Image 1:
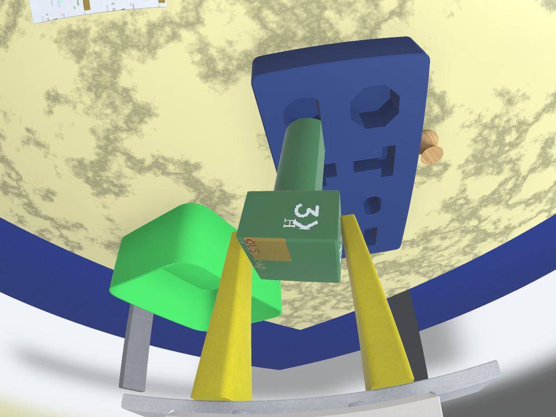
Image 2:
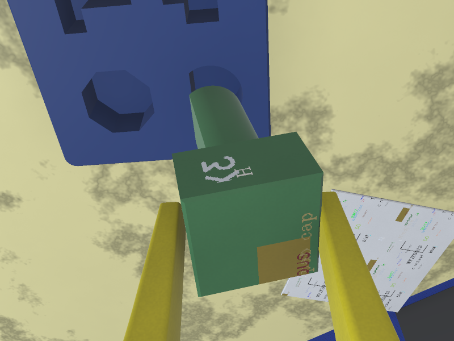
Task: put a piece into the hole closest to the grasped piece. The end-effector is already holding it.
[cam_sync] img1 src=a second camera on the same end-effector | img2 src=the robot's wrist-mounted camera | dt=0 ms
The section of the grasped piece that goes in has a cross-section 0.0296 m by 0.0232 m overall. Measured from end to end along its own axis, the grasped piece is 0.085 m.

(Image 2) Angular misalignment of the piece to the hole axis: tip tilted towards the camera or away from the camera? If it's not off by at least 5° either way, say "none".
none
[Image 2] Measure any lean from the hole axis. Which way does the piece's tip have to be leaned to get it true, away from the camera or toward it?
Toward
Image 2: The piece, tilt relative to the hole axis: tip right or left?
Left
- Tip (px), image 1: [309, 136]
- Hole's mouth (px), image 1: [306, 117]
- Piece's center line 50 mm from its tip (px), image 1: [301, 202]
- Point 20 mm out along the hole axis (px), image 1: [309, 136]
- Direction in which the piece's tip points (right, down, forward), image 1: [0.15, -0.81, 0.57]
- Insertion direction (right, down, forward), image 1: [-0.04, -0.78, 0.63]
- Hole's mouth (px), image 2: [211, 95]
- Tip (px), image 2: [210, 115]
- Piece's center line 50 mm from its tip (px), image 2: [233, 177]
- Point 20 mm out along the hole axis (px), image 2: [210, 115]
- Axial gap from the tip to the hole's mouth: 20.2 mm
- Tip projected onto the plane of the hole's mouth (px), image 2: [211, 95]
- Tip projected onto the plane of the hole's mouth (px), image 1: [305, 117]
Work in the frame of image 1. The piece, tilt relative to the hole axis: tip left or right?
Right
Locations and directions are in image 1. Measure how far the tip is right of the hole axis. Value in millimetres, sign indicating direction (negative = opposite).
-0.3
